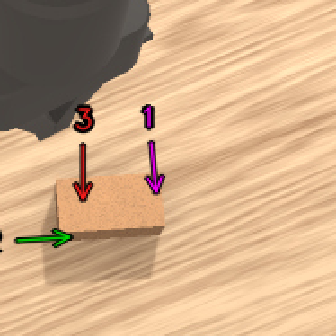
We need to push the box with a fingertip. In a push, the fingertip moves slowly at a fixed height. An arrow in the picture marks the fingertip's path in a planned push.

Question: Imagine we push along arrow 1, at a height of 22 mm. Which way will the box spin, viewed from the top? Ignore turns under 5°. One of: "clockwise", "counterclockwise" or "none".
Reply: clockwise
